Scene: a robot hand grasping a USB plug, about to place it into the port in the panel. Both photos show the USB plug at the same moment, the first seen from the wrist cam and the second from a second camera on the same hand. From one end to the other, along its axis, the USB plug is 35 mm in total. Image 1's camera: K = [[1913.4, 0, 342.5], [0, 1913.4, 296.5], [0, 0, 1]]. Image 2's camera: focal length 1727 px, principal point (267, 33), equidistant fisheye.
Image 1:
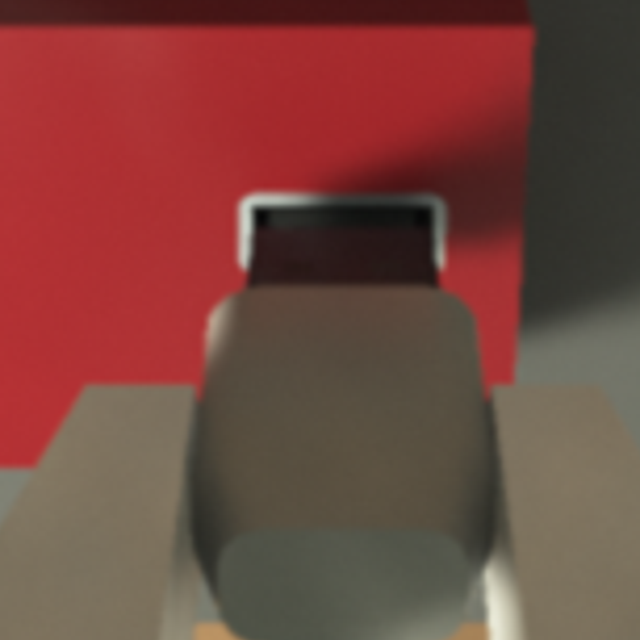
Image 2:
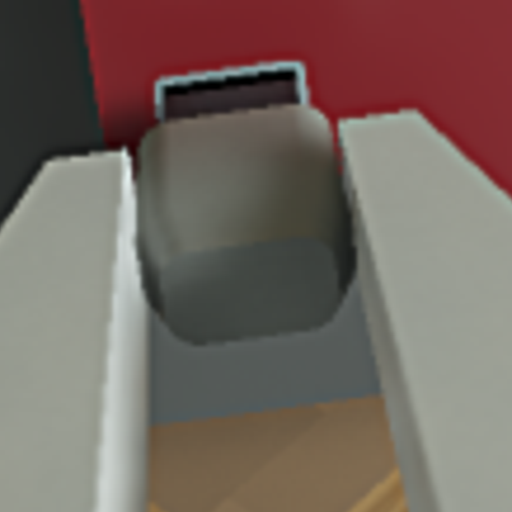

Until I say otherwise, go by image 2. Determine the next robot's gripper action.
It's lined up and straight, so slide it straight in.
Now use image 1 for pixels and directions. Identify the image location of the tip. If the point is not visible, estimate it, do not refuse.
(342, 255)
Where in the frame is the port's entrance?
(342, 235)
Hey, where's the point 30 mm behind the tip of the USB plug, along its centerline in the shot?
(343, 533)
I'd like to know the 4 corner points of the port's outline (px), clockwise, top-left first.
(249, 203), (435, 203), (433, 266), (251, 266)
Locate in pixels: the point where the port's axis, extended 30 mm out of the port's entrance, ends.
(342, 501)
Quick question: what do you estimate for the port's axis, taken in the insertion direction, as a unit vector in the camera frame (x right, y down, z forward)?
[0.00, -0.50, 0.87]
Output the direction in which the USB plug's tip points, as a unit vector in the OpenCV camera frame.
[0.00, -0.50, 0.87]
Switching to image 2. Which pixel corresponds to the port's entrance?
(232, 100)
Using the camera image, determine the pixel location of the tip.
(232, 110)
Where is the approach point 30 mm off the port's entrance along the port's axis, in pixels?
(246, 248)
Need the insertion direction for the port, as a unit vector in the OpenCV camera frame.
[-0.06, -0.32, 0.94]
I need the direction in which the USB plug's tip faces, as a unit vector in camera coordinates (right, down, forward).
[-0.05, -0.32, 0.95]
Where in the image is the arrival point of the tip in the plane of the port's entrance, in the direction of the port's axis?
(231, 99)
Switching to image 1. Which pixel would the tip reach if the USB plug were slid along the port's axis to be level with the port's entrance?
(342, 236)
